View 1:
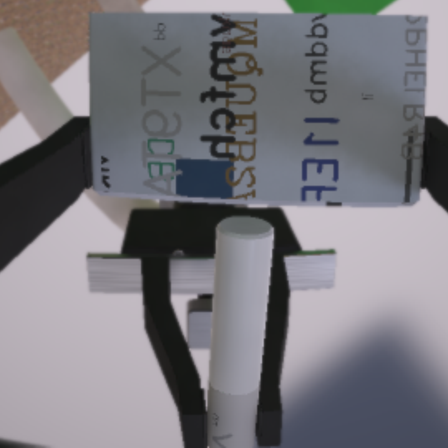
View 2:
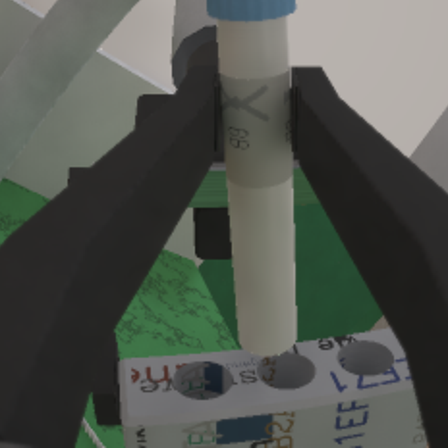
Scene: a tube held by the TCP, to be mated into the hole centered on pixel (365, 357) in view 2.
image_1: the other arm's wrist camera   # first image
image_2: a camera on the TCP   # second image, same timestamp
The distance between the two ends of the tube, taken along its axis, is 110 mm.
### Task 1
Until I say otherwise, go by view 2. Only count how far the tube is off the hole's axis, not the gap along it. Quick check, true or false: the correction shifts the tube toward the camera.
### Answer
False
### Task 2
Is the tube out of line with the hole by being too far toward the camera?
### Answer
Yes
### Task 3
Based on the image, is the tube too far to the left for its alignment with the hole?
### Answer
Yes
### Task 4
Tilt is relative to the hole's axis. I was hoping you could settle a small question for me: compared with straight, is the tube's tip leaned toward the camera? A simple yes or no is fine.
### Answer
No
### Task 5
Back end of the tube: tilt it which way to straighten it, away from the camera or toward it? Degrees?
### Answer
Away from the camera, 2°
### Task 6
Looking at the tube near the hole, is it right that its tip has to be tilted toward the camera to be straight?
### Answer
Yes
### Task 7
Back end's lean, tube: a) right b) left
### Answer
b
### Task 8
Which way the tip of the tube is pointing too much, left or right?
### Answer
It points too much to the right.
